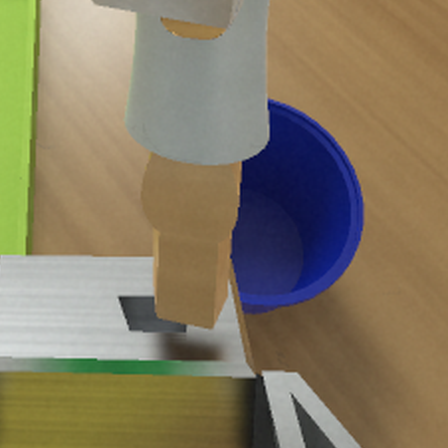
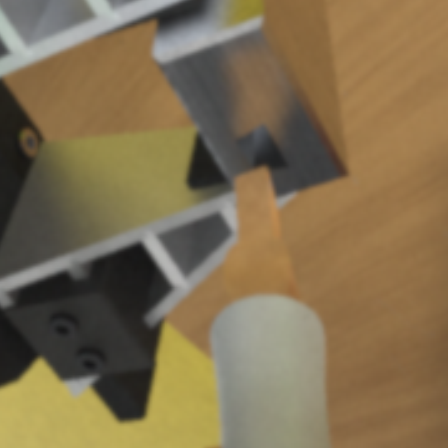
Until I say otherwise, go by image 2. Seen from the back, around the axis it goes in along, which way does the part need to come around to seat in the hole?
Counterclockwise

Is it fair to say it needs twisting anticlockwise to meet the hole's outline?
Yes

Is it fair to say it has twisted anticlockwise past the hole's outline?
No

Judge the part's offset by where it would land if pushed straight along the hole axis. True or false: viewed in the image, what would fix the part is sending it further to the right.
True

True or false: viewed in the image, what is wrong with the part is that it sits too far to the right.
False

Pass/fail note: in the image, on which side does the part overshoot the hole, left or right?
Left

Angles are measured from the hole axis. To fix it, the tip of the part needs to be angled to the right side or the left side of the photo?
It needs to be angled to the right side.

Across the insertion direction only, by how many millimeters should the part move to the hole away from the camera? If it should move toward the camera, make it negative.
-3.4 mm

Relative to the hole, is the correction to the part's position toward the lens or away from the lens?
Toward the lens
